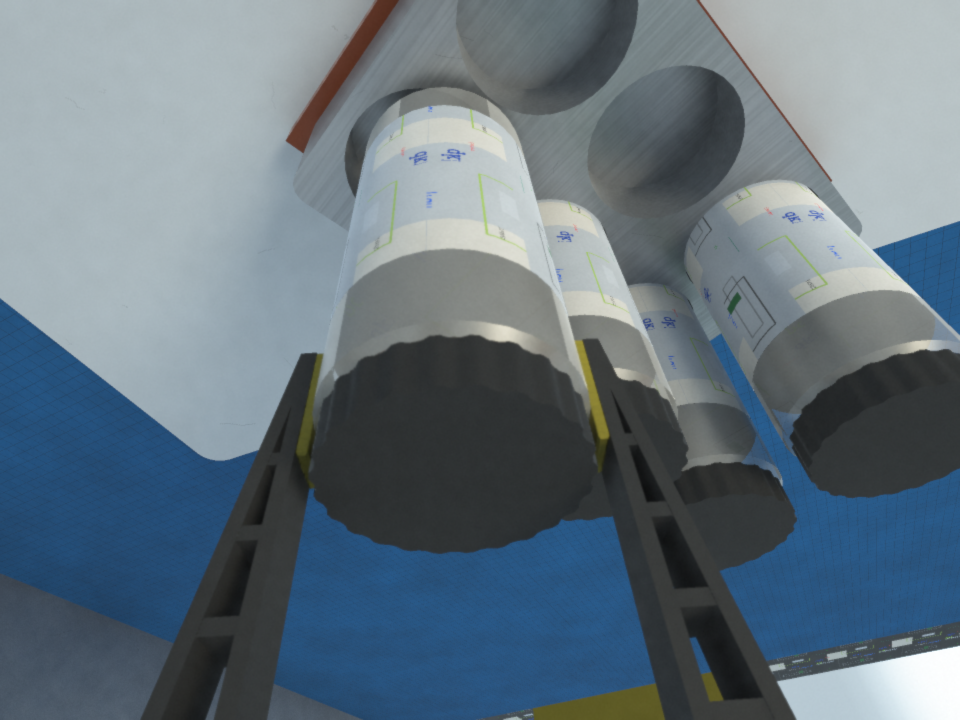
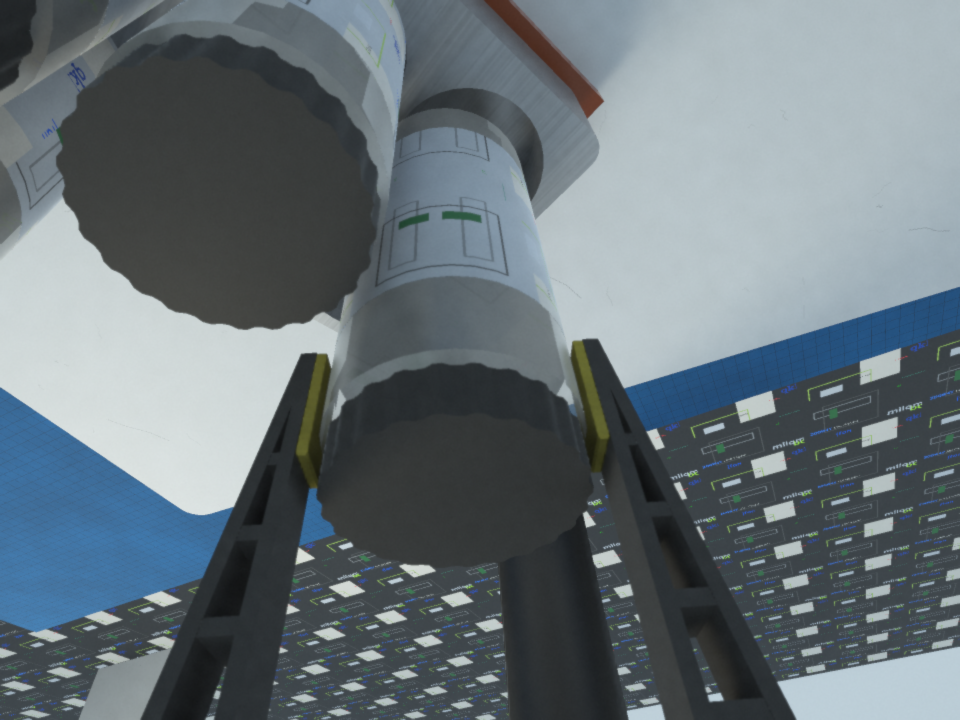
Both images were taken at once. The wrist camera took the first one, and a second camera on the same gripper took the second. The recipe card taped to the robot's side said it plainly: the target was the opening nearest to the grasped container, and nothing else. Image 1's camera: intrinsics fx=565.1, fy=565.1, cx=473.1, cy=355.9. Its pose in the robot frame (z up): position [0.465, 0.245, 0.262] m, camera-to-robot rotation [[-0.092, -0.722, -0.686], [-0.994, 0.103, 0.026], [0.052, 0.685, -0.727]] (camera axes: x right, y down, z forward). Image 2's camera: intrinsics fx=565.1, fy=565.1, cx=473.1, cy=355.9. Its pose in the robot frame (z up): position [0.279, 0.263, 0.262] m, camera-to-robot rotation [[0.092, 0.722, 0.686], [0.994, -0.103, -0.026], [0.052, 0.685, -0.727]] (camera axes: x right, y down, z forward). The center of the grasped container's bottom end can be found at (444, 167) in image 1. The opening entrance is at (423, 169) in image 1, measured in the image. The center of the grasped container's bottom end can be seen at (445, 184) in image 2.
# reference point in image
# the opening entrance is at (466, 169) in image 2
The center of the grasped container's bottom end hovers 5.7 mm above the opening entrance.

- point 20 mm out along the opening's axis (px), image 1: (422, 195)
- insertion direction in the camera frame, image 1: [-0.05, -0.68, 0.73]
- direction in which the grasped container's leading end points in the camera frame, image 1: [-0.05, -0.68, 0.73]
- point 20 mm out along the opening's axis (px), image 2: (469, 194)
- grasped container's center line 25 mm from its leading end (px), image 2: (447, 219)
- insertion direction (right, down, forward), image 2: [-0.05, -0.68, 0.73]
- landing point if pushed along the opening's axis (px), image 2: (445, 177)
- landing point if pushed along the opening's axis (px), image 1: (444, 160)
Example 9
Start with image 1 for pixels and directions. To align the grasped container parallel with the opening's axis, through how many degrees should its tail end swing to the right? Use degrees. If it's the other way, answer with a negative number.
0.0
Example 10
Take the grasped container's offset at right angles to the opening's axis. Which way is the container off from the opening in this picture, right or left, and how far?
Right, 8 mm
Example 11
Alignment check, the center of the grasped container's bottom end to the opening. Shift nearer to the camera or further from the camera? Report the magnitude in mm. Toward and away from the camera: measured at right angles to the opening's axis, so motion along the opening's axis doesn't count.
4 mm further
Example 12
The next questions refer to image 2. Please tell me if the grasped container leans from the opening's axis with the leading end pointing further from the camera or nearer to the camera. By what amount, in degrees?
0.0°
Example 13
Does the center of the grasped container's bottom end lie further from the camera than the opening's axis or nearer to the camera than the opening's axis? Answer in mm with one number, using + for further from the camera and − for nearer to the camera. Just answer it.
3
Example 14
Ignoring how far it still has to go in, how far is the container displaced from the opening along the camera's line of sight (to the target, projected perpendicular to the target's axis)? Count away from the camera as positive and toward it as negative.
+3 mm
